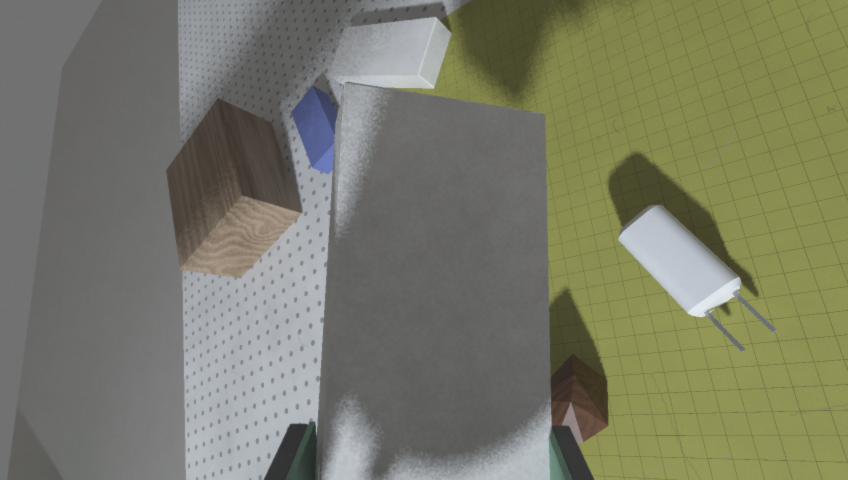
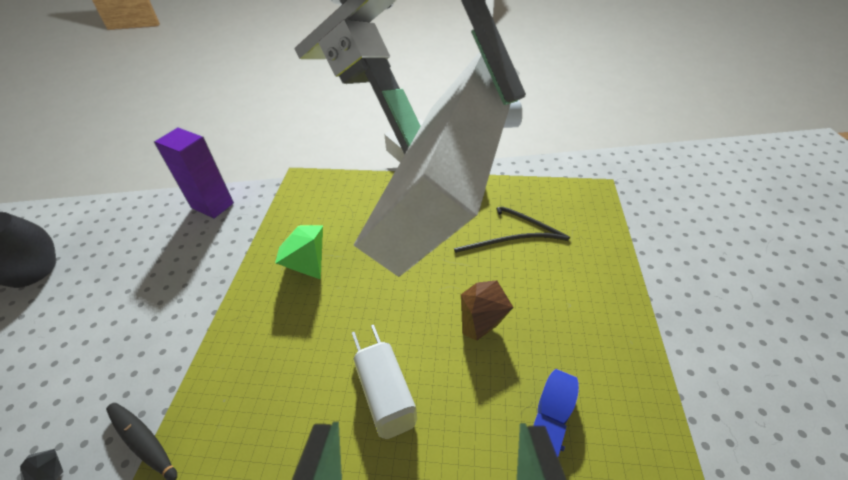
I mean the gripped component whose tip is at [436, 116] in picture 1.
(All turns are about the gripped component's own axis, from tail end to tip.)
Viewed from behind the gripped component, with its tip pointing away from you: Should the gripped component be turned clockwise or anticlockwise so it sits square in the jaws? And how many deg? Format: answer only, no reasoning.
17 degrees anticlockwise
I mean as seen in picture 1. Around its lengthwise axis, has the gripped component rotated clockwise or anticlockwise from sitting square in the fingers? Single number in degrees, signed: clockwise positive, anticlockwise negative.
17
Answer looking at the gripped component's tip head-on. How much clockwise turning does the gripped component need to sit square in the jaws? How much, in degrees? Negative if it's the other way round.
17
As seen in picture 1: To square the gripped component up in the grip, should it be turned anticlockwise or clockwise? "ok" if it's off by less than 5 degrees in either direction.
Anticlockwise
